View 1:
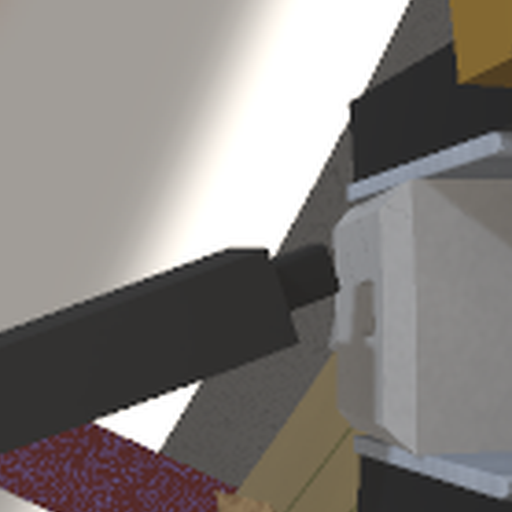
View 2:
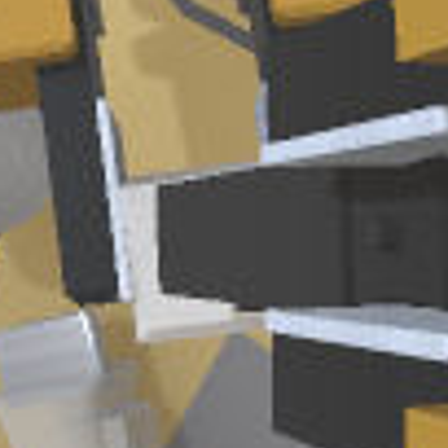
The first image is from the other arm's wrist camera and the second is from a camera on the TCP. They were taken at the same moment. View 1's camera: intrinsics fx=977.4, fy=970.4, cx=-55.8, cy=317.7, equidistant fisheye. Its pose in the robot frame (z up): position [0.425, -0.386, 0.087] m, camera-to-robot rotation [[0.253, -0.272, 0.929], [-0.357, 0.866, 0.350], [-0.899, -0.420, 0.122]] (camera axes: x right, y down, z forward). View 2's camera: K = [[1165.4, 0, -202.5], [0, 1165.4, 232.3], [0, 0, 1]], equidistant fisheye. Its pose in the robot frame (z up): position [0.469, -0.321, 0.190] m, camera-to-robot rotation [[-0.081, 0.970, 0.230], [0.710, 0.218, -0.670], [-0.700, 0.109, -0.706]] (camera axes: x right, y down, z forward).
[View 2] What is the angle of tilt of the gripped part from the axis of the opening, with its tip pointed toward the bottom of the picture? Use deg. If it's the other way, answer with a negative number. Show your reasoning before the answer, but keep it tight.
Tip at (172, 239)
50 mm back along its center line: (382, 233)
If it were straight, that would be at (168, 312)
The difference has a component of 82.5 px toward the top of the picture
At about 13.93 px/mm, that's 82.5 / 13.93 = 5.9 mm
Its rear end leans asin(5.9 / 50) = 7° that way, so its tip points toward the bottom of the picture
=> 7
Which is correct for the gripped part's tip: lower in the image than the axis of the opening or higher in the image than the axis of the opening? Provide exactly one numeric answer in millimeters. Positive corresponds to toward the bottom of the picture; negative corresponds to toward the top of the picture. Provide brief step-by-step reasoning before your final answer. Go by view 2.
Tip at (172, 239), opening at (198, 233)
Gap along the axis ≈ 3.1 mm
Pushed straight in, it lands at (172, 236)
Its miss has a component of 4.1 px toward the bottom of the picture
Scale that way ≈ 8.64 px/mm
Offset = 4.1 / 8.64 = 0.5 mm
=> 0.5
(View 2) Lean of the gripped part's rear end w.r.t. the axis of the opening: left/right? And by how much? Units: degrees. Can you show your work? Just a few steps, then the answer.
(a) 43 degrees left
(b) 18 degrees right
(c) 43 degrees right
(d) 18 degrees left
Tip at (172, 239)
50 mm back along its center line: (382, 233)
If it were straight, that would be at (168, 312)
The difference has a component of 214.0 px right
At about 13.59 px/mm, that's 214.0 / 13.59 = 15.7 mm
Its rear end leans asin(15.7 / 50) = 18° that way, so its tip points left
=> b
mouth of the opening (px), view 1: (367, 308)
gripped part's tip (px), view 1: (326, 266)
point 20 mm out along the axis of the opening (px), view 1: (100, 313)
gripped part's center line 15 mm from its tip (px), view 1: (139, 337)
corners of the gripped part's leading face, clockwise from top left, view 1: (310, 242), (326, 242), (342, 292), (326, 290)
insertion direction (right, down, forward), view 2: [0.32, -0.10, 0.94]
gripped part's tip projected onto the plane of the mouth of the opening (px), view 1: (366, 266)
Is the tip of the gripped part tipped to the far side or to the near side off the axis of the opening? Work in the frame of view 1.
far side
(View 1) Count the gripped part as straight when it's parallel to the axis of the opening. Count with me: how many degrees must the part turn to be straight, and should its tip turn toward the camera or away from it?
5 degrees, toward the camera.
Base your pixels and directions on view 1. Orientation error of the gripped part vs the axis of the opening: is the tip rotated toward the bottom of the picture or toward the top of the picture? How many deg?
19 degrees up
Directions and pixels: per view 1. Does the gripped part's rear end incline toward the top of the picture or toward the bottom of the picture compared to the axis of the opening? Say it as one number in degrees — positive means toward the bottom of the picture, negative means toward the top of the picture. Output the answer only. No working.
19
